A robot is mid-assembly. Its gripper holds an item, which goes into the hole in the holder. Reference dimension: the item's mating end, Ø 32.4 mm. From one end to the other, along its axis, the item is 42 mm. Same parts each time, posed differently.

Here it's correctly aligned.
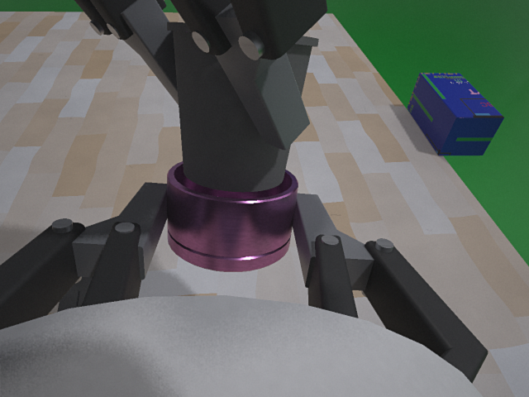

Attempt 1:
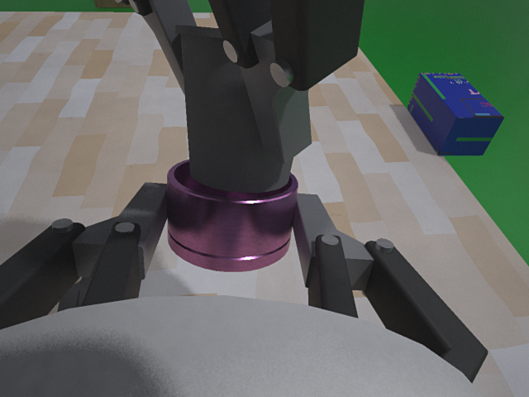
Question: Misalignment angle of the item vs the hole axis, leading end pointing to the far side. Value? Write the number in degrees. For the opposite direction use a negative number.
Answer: 0
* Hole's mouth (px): [234, 174]

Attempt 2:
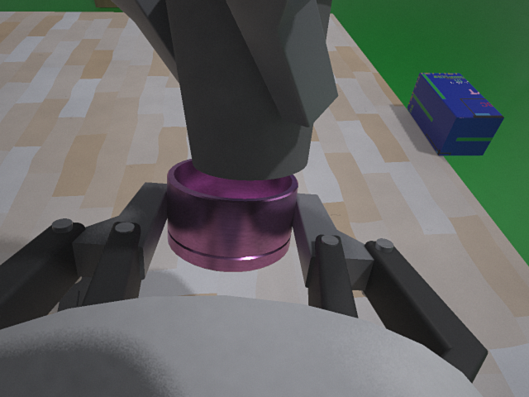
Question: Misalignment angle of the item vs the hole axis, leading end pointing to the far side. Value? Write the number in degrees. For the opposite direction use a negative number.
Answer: +1
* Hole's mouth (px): [234, 174]

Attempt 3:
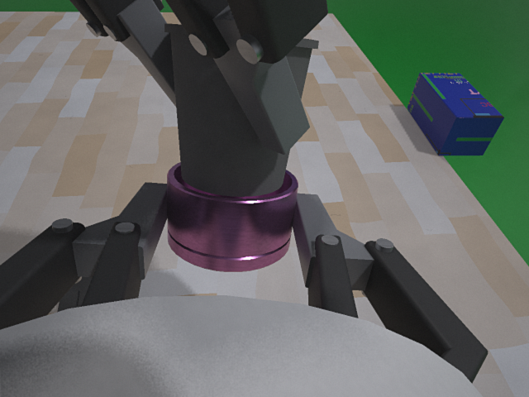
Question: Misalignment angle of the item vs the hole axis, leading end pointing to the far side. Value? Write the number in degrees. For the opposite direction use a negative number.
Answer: 0
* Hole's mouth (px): [234, 174]

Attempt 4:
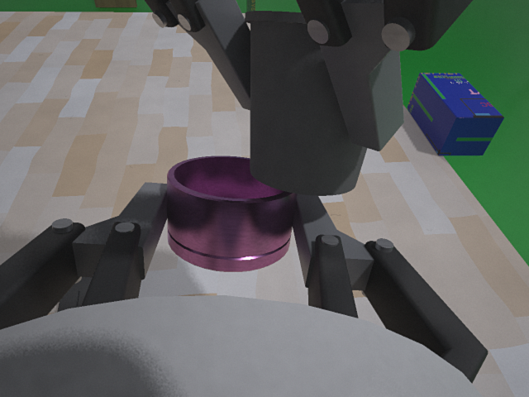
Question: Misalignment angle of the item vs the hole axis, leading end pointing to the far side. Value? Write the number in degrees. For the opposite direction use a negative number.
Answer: 0
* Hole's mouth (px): [234, 174]

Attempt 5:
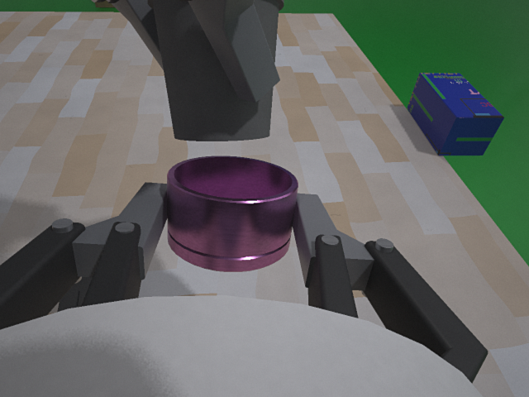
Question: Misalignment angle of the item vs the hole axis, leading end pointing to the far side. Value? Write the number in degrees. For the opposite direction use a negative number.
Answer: -8
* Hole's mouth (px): [234, 174]

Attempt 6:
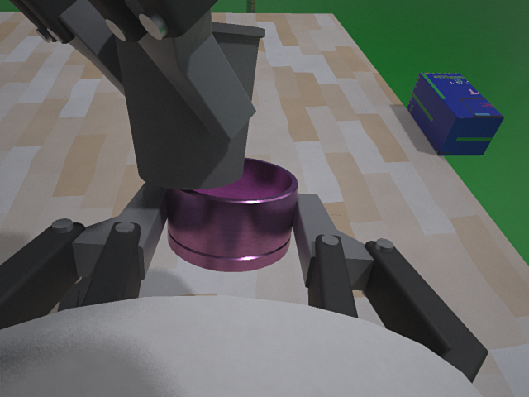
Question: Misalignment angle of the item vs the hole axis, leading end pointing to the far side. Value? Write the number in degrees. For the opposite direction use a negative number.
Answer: -1
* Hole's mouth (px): [234, 174]

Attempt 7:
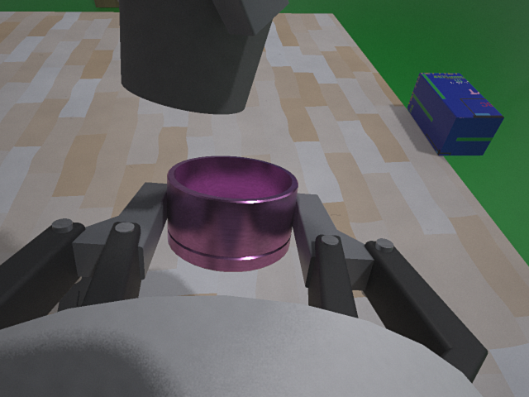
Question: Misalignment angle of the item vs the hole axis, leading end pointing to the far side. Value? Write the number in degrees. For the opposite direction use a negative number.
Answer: +6
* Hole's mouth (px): [234, 174]
